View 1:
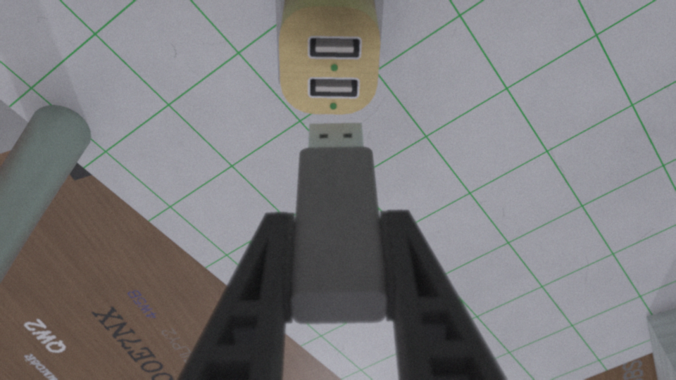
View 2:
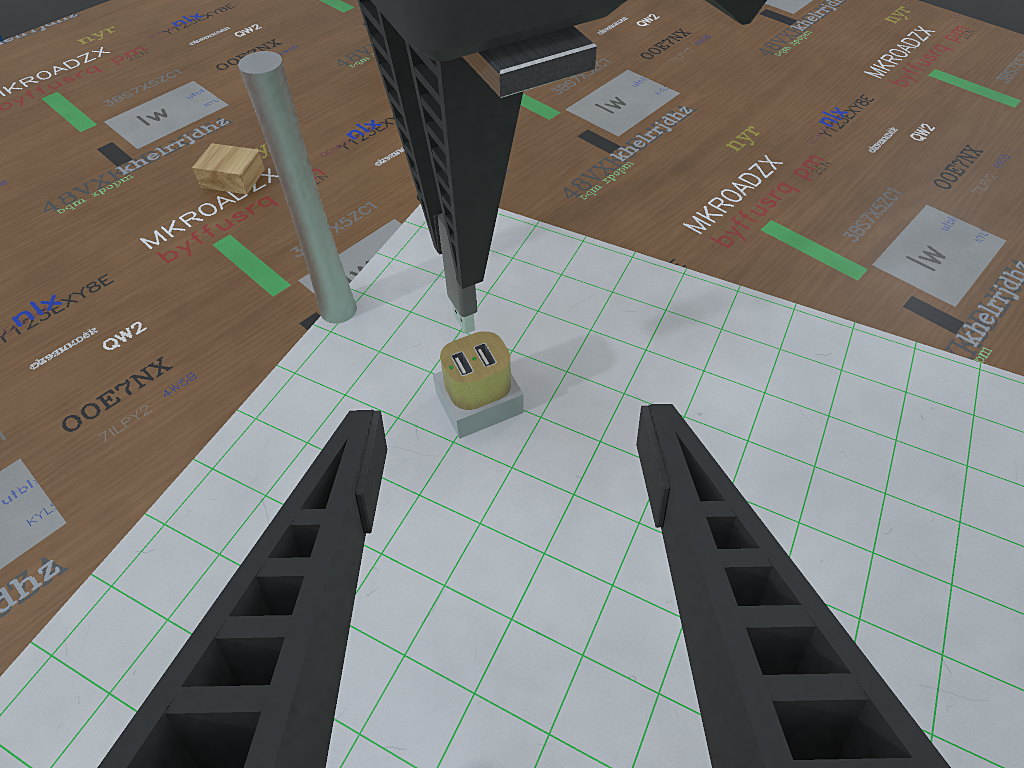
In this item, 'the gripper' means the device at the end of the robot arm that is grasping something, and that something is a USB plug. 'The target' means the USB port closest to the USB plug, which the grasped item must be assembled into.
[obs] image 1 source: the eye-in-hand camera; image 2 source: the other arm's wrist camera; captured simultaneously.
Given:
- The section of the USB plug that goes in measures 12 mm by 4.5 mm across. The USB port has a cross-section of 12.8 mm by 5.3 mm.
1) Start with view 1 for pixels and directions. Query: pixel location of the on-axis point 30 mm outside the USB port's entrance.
(334, 150)
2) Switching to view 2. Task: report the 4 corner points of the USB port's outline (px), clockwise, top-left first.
(451, 355), (462, 351), (473, 371), (462, 375)
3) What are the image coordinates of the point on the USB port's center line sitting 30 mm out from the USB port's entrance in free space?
(457, 319)
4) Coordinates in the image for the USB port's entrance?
(462, 363)
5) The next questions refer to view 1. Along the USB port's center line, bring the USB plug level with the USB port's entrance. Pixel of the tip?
(334, 77)
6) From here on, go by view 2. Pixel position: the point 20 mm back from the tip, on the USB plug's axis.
(461, 289)
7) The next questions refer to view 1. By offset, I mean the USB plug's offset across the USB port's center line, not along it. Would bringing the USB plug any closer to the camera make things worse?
Yes
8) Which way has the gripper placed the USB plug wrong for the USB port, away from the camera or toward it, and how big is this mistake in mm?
Toward the camera, 3.0 mm.
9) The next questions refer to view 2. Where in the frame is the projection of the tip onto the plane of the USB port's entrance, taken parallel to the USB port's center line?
(468, 361)
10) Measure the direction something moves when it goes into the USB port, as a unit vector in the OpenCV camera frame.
[0.01, 0.59, 0.80]
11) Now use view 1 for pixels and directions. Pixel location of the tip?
(335, 130)
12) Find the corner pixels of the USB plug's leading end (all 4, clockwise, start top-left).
(309, 123), (361, 122), (361, 138), (309, 139)
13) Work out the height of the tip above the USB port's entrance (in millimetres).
26.4 mm
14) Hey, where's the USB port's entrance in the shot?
(333, 87)
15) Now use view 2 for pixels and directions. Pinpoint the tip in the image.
(464, 322)
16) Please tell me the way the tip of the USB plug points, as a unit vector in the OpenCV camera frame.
[0.01, 0.59, 0.80]
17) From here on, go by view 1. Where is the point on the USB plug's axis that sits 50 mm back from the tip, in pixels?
(338, 291)
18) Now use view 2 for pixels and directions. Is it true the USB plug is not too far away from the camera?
No
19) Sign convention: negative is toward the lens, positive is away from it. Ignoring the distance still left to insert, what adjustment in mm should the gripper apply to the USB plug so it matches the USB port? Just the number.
-0.8
